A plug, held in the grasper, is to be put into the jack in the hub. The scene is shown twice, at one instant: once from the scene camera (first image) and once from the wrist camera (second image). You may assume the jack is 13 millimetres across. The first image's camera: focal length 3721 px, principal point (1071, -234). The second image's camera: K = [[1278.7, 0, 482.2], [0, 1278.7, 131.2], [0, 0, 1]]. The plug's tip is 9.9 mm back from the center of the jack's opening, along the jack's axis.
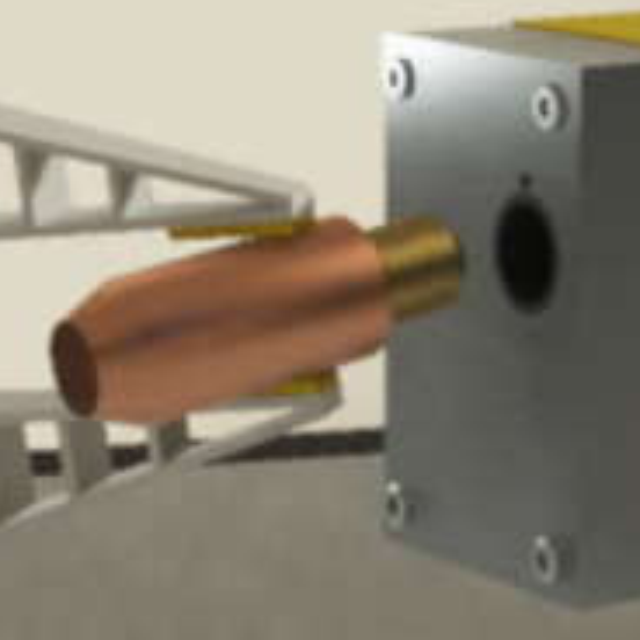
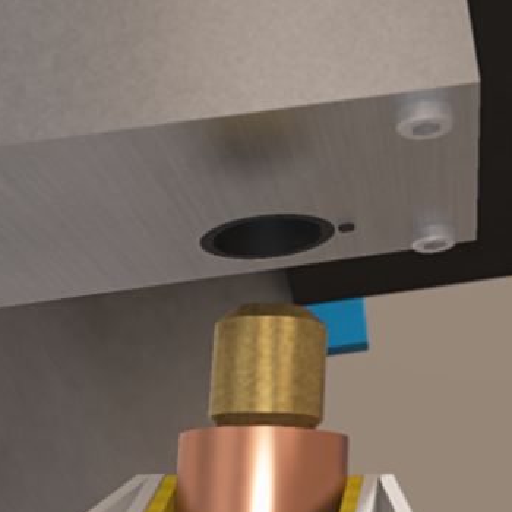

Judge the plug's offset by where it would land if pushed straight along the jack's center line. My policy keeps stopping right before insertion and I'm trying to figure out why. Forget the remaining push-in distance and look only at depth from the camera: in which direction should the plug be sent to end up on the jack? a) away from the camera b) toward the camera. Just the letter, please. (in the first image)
b
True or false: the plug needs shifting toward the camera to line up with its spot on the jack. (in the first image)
True
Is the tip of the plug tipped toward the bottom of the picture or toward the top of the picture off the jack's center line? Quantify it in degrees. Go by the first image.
up, 9°
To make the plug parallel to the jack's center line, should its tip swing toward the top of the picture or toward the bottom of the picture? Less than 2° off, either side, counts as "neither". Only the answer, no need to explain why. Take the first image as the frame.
down
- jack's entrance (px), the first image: (526, 253)
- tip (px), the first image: (446, 257)
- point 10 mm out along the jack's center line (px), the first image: (457, 261)
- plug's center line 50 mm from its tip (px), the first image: (87, 365)
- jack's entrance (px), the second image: (268, 237)
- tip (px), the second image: (272, 311)
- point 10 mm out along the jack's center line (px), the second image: (275, 318)
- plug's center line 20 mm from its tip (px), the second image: (262, 493)
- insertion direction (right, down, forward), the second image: [-0.15, -0.91, 0.38]
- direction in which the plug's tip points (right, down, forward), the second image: [0.00, -0.94, 0.35]
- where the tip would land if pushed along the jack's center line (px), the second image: (265, 228)
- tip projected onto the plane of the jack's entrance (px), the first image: (513, 249)
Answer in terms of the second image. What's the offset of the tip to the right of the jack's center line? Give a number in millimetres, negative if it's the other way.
-0.2
